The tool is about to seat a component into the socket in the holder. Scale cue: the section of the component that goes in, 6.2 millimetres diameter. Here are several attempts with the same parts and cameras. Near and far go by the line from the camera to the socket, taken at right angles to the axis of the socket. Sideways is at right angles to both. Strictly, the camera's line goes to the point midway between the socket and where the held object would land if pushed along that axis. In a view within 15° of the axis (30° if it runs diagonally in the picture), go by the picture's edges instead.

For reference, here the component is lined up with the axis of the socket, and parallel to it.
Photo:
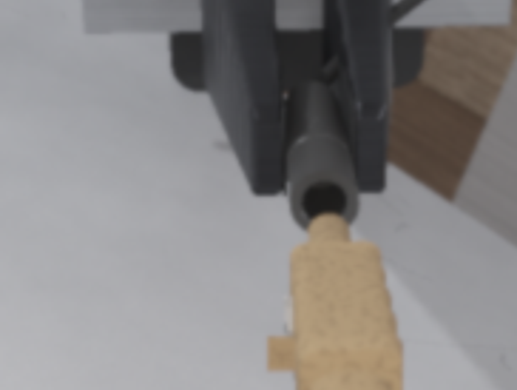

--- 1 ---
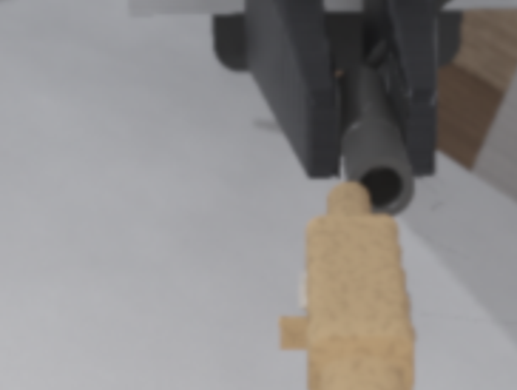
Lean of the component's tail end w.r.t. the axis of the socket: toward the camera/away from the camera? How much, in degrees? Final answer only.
3 degrees away
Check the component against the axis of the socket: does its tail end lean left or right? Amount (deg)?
2 degrees left
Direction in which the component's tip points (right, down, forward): [0.01, -0.37, 0.93]

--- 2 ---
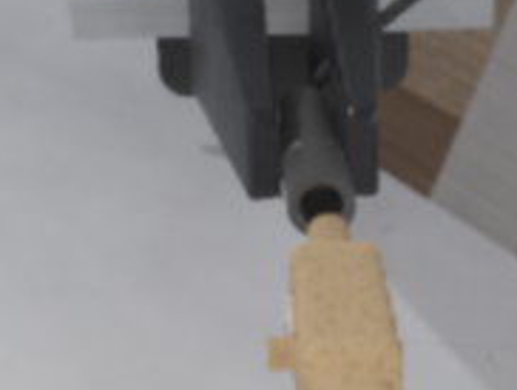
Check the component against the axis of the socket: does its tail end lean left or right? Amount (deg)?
1 degree left
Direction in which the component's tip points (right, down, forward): [-0.03, -0.30, 0.95]

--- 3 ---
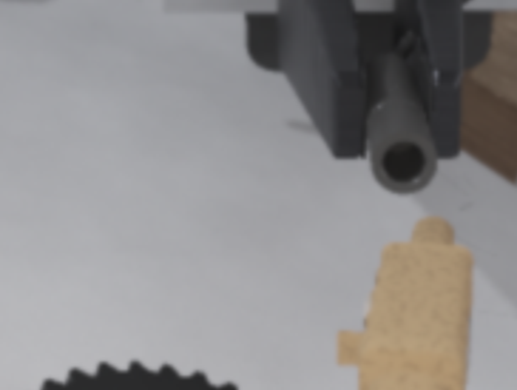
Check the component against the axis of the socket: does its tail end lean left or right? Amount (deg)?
9 degrees left
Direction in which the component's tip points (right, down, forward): [0.17, -0.30, 0.94]

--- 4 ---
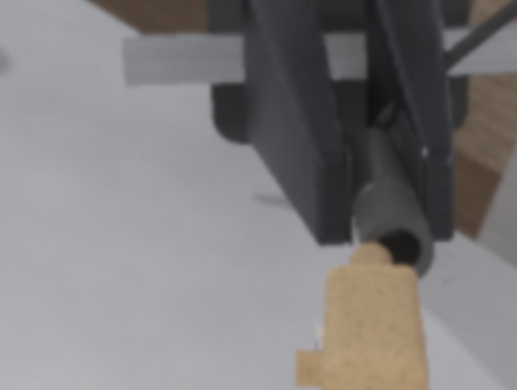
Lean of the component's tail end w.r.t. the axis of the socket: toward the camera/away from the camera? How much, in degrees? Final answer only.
2 degrees toward
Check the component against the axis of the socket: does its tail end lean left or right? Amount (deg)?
4 degrees left
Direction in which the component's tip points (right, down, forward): [0.05, -0.24, 0.97]

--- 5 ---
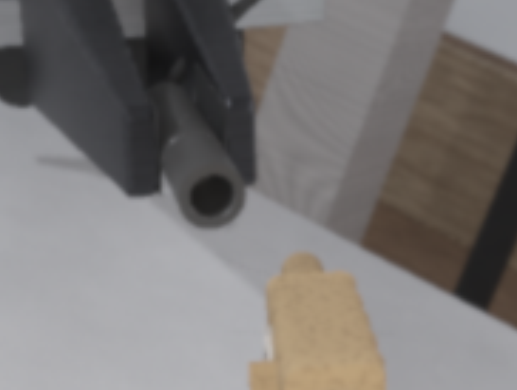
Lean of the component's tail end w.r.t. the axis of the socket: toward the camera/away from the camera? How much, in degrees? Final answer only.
8 degrees toward
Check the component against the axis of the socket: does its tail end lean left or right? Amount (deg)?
7 degrees left
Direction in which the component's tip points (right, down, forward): [-0.08, -0.22, 0.97]

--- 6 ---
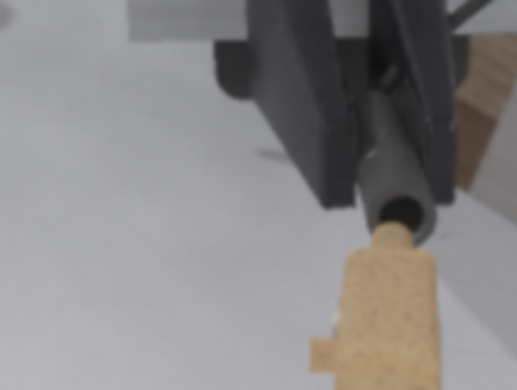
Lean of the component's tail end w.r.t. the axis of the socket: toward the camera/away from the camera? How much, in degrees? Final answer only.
3 degrees toward
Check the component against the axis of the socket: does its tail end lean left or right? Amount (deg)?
7 degrees left
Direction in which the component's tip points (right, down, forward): [0.09, -0.28, 0.96]

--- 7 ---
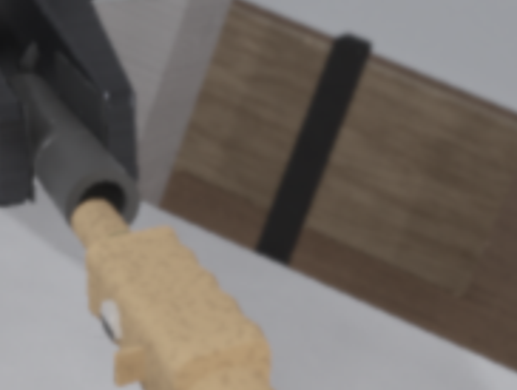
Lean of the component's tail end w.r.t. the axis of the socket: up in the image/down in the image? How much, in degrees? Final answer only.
3 degrees down
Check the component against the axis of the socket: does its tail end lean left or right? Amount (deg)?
3 degrees right
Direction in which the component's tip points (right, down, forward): [-0.47, -0.35, 0.81]
